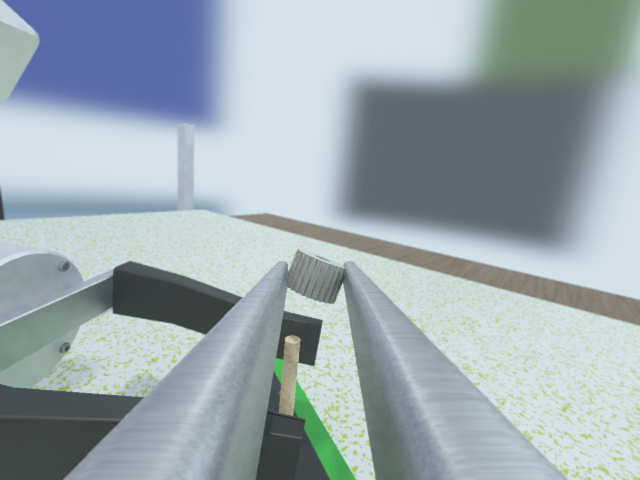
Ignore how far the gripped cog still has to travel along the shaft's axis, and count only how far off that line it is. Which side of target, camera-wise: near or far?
Far.
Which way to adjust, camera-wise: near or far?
Near.
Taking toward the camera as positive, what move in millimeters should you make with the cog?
3.1 mm
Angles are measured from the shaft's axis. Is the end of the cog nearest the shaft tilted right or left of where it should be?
left
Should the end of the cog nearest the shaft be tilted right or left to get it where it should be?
right
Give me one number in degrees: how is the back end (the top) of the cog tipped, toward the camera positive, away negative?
-10.1°
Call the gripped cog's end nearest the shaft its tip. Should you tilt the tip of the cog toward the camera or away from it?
away
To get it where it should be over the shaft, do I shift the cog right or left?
left
